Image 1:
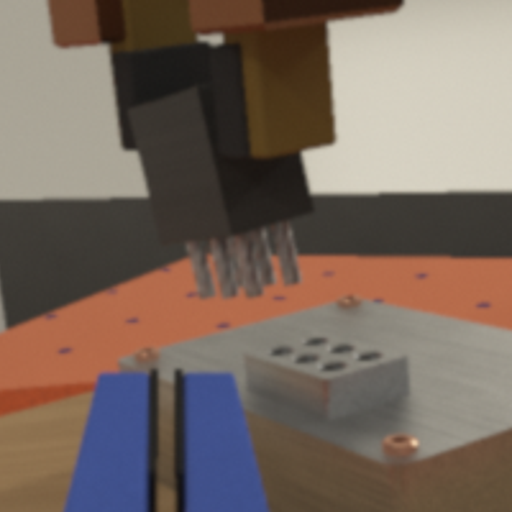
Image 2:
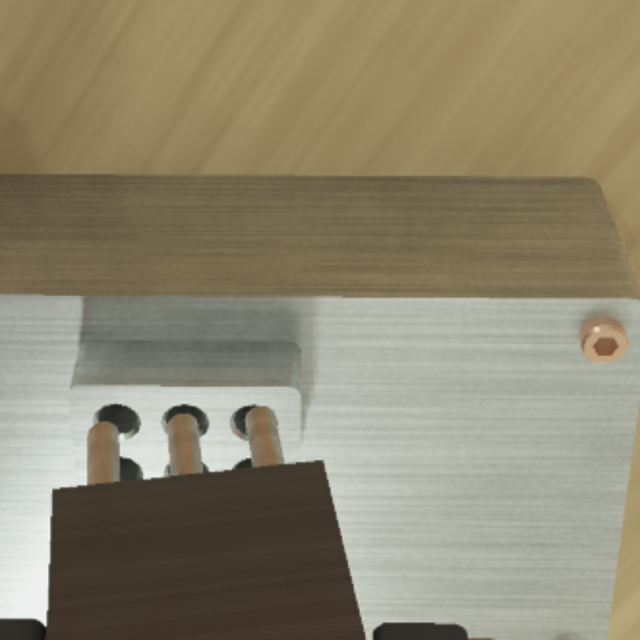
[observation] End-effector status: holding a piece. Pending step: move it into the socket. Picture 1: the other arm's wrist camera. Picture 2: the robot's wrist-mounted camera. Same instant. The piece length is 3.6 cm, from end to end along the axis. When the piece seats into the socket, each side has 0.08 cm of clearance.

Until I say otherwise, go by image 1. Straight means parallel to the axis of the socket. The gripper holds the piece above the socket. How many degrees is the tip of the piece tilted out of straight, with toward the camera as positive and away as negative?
+5.2°
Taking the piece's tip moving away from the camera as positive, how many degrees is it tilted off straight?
-5.2°
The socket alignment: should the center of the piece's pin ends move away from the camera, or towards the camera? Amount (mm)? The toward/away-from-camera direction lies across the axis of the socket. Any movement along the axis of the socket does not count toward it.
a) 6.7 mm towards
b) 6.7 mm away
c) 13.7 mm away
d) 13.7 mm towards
b
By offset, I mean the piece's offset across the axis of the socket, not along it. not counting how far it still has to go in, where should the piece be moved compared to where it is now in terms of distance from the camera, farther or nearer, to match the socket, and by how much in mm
farther, 6.7 mm
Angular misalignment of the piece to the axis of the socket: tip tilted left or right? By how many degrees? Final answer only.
7.8° right
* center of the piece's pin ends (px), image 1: (249, 290)
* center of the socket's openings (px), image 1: (323, 353)
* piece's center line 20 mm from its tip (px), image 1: (223, 179)
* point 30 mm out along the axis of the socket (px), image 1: (310, 191)
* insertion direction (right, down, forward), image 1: [0.11, 0.95, 0.29]
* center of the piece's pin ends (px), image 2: (183, 458)
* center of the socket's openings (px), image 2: (186, 449)
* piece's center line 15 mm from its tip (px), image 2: (194, 578)
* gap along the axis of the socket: 14.6 mm
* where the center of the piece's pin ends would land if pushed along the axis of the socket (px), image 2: (193, 356)
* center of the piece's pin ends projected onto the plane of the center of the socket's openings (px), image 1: (257, 369)
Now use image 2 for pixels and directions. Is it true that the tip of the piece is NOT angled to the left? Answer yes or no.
no
